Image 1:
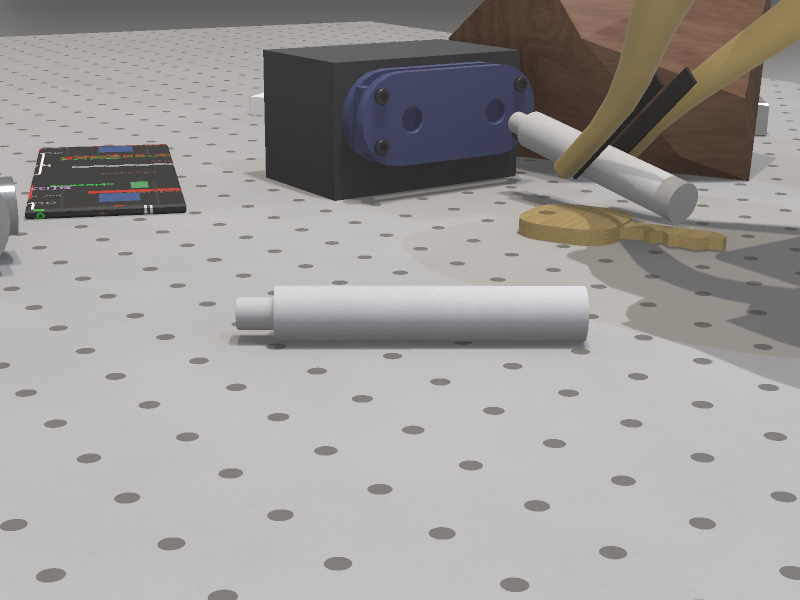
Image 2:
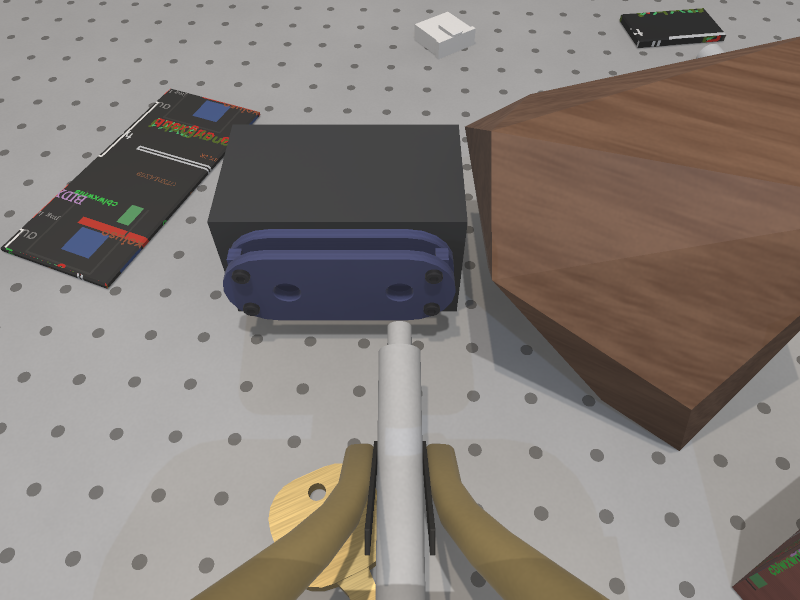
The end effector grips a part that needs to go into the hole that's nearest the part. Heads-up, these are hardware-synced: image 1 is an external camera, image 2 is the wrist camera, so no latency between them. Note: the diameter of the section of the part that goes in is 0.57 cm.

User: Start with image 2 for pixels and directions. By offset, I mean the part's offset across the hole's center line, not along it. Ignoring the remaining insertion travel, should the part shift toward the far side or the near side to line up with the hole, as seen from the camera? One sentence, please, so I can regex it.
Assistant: It should shift toward the near side.

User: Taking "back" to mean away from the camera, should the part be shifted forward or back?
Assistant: forward

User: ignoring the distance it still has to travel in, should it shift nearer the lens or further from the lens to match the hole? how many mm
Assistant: nearer the lens, 1.6 mm

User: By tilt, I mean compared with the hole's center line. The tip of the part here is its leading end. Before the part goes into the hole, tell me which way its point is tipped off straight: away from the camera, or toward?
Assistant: Toward

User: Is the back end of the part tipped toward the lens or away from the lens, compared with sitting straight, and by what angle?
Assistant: Away from the lens, 10°

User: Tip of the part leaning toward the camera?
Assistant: Yes
